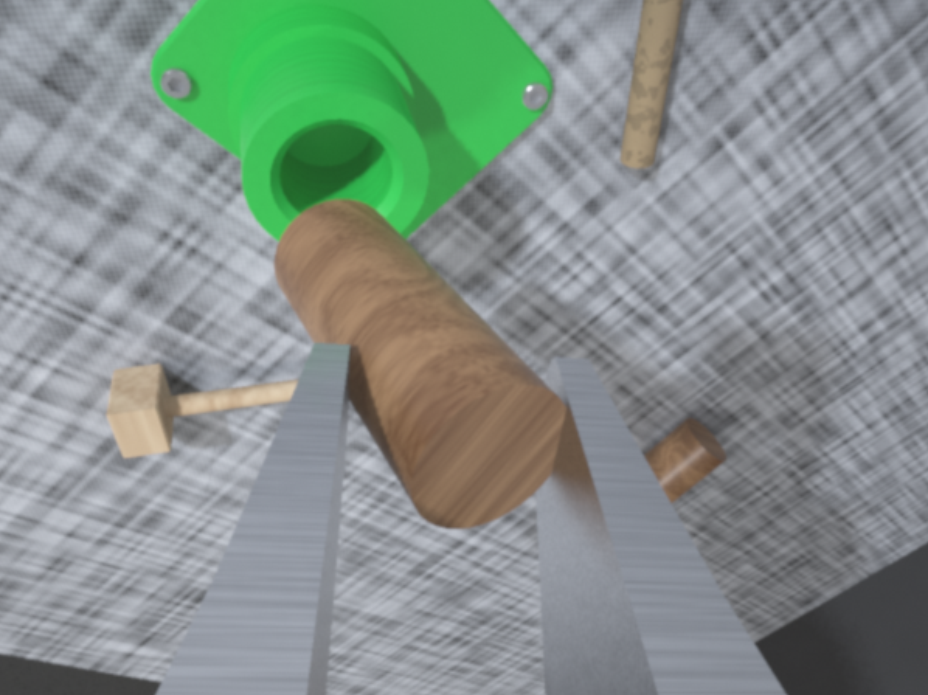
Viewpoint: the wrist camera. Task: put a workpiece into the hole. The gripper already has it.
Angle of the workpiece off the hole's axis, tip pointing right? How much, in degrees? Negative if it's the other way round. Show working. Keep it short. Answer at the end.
Tip at (336, 258)
30 mm back along its center line: (428, 376)
If it were straight, that would be at (364, 413)
The difference has a component of 69.4 px right
At about 9.05 px/mm, that's 69.4 / 9.05 = 7.7 mm
Its back end leans asin(7.7 / 30) = 15° that way, so its tip points left
=> -15
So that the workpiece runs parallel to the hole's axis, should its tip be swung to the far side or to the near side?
Near side
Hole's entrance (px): (338, 181)
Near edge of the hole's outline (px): (328, 129)
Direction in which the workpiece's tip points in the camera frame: [-0.46, -0.51, 0.72]
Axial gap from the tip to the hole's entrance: 21.1 mm
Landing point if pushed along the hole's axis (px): (322, 182)
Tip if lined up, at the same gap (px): (354, 256)
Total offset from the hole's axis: 2.5 mm
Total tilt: 16 deg
